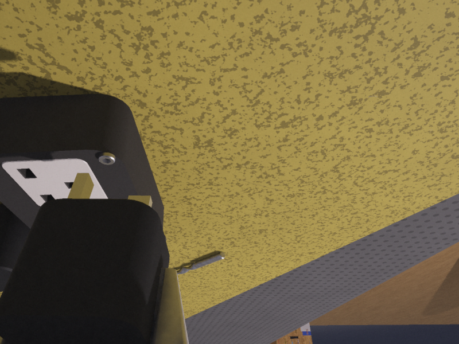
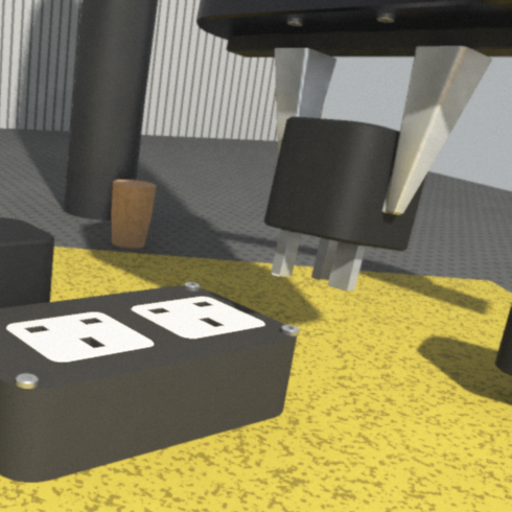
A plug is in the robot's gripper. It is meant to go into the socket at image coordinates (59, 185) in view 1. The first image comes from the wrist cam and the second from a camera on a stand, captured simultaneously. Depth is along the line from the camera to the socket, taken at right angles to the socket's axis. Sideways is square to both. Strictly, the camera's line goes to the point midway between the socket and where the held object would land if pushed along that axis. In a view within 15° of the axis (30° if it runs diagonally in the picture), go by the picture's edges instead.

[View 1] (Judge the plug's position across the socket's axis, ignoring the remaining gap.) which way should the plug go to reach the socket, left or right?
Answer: left
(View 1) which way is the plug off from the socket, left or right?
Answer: right
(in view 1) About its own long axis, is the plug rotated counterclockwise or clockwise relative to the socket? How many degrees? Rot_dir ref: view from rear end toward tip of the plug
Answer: 0.0 degrees
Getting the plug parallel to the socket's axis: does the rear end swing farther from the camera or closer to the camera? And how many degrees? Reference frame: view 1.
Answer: Farther, 7.1 degrees
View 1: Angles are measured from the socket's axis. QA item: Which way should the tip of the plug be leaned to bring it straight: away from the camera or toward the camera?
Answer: The tip should be leaned 7.1° toward the camera.
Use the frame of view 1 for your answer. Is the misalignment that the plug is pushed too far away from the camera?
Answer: No
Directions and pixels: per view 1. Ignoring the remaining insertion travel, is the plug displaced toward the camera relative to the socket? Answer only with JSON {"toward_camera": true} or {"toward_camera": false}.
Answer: {"toward_camera": true}
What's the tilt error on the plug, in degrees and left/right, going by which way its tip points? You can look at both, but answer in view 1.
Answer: 7.0° right
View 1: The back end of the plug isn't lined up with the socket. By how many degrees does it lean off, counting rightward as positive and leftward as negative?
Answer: -7.0°
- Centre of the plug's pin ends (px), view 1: (120, 197)
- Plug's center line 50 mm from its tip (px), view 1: (82, 338)
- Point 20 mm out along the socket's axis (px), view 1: (50, 226)
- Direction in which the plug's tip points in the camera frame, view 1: [0.02, -0.74, 0.67]
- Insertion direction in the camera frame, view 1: [-0.05, -0.84, 0.54]
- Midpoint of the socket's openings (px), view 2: (197, 315)
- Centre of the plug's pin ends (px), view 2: (322, 284)
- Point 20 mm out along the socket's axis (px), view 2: (205, 263)
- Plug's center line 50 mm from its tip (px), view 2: (358, 137)
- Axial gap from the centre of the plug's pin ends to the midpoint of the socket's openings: 20.6 mm
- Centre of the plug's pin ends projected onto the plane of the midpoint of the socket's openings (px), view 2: (312, 339)
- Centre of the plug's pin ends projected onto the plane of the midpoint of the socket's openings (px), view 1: (126, 152)
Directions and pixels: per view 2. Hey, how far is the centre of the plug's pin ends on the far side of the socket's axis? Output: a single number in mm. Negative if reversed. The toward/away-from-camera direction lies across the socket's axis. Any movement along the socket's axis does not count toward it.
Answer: -6.2
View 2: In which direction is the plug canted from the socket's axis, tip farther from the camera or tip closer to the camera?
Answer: Closer
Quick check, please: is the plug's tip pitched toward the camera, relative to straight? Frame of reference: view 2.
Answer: Yes
